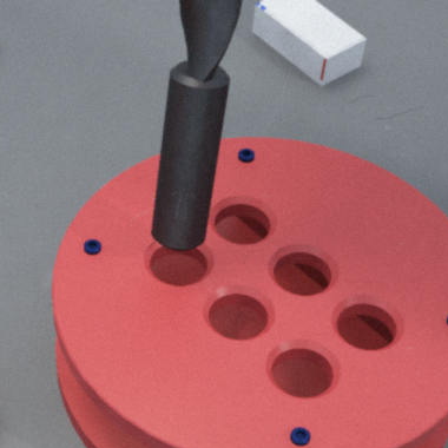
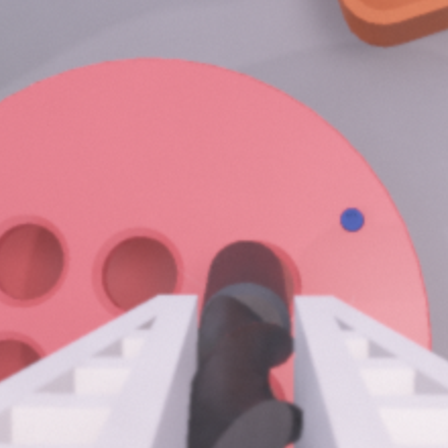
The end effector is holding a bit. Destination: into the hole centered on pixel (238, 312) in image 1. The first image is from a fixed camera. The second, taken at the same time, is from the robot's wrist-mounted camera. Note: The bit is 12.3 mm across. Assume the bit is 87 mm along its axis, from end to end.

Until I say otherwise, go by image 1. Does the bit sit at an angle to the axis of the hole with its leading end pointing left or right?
left
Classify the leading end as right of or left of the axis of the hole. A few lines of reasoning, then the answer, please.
Leading end at (177, 239), hole at (238, 312)
Gap along the axis ≈ 8.0 mm
Pushed straight in, it lands at (175, 263)
Its miss has a component of 67.9 px left
Scale that way ≈ 4.43 px/mm
Offset = 67.9 / 4.43 = 15.3 mm
So: left
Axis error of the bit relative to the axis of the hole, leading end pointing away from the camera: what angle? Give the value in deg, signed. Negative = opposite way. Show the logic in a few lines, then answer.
If it were straight, the bit would be seen about 44° from end-on
It's seen about 60° from end-on
Its rear end leans 60 - 44 = 16° away from the camera, so its leading end points toward the camera
So: -16
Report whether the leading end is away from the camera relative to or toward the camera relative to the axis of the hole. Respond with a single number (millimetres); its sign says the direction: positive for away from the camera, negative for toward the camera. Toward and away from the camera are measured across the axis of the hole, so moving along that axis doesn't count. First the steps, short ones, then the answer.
Image 1: leading end at (177, 239), hole at (238, 312)
Image 2: leading end at (245, 276), hole at (137, 274)
Let g be the gap along the axis, d the offset away from image 1's camera, and s the offset to the right in image 1
s ≈ -15.3 mm
In image 1 it looks 14.2 mm out along the axis: 0.65 g + 0.76 d + 0.04 s = 14.2
In image 2 it looks -16.7 mm out along the axis: 0.23 g - 0.78 d + 0.57 s = -16.7
Solving: g = 8.1 mm, d = 12.6 mm
So: 12.6
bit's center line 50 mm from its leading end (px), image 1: (208, 16)
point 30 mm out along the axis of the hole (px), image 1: (253, 215)
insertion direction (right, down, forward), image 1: [-0.02, 0.56, 0.83]
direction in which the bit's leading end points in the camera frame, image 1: [-0.10, 0.76, 0.64]
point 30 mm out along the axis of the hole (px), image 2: (91, 259)
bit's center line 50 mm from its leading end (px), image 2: (245, 352)
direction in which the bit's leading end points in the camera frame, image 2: [-0.02, -0.07, 1.00]
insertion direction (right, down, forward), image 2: [0.11, 0.18, 0.98]
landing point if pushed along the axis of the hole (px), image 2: (252, 279)
